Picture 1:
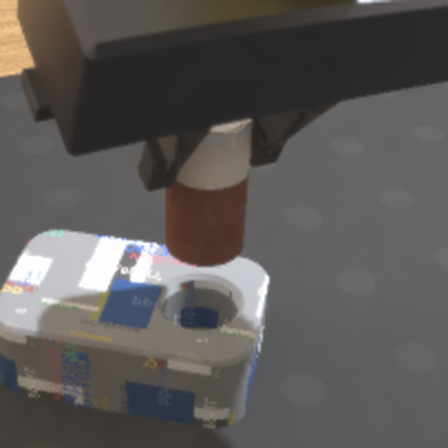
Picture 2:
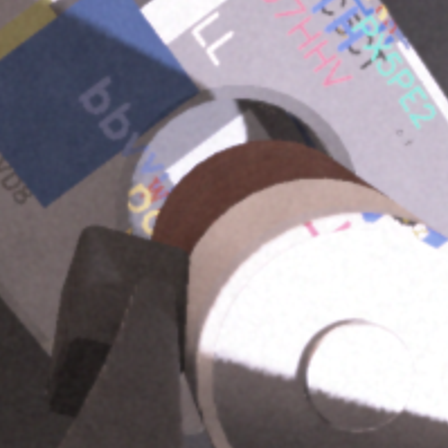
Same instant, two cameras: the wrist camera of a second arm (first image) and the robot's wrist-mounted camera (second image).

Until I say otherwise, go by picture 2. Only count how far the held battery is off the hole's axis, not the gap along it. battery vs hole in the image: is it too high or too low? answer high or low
low
